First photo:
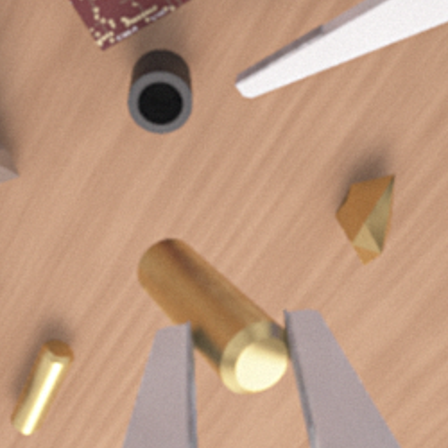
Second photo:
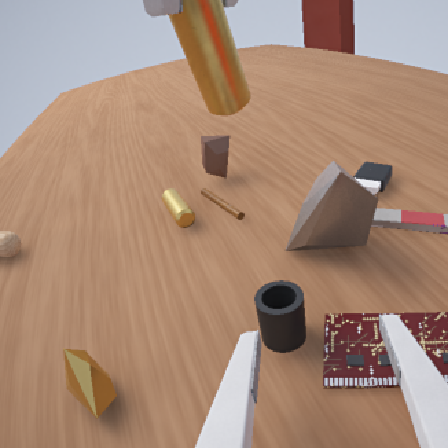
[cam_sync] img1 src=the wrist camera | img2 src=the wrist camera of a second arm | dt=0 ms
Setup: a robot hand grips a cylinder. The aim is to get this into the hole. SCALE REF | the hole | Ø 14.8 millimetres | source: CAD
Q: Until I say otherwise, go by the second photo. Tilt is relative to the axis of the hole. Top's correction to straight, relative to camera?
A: 23° away from the camera.

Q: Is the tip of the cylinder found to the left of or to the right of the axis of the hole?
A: Left

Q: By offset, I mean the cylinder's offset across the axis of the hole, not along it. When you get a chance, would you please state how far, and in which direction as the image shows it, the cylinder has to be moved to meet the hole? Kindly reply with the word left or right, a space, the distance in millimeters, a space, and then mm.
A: right 7.6 mm

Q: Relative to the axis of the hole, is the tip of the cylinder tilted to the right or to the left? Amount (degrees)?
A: 9° right

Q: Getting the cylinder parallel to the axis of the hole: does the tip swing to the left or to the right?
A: Left

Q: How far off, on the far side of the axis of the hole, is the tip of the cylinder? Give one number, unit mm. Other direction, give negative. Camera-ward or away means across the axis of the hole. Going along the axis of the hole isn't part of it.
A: 4.8

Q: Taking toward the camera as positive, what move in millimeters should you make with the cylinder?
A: 4.8 mm

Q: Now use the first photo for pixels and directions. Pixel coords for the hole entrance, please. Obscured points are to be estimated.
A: x=160, y=103

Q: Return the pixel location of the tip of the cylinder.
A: x=163, y=264

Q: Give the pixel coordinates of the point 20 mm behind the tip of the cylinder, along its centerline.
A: x=200, y=301

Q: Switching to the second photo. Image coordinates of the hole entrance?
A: x=278, y=296

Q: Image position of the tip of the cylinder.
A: x=230, y=105

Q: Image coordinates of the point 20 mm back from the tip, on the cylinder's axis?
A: x=211, y=54

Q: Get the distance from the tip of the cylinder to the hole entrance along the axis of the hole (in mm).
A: 79.1

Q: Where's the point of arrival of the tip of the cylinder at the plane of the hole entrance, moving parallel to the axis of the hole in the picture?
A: x=259, y=292

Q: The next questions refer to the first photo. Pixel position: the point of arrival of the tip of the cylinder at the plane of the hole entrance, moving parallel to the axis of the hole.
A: x=166, y=129

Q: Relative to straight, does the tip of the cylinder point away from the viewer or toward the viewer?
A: away

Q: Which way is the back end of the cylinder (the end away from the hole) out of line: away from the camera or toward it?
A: Toward it
